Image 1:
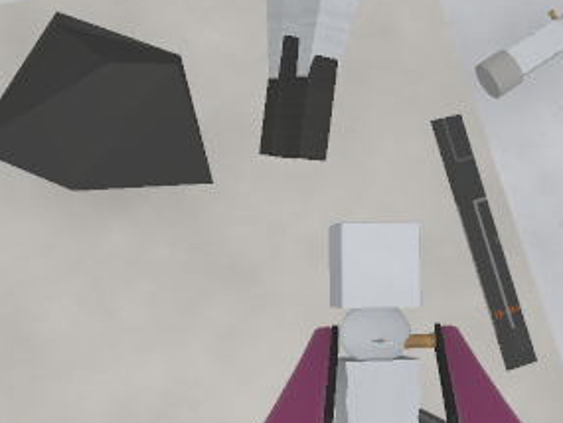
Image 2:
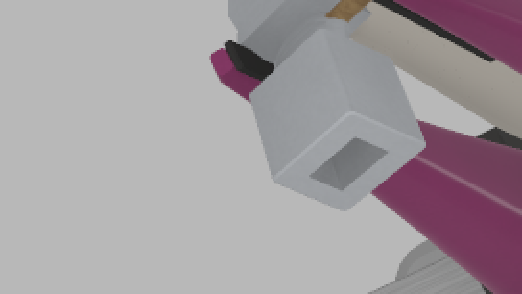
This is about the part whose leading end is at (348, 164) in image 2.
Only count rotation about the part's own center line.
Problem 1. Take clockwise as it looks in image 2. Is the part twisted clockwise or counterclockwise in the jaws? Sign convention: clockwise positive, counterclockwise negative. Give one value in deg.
-14.6
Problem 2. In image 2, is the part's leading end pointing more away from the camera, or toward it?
toward
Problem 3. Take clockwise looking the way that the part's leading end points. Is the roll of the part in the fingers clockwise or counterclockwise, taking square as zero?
clockwise
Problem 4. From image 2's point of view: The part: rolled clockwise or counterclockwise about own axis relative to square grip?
counterclockwise
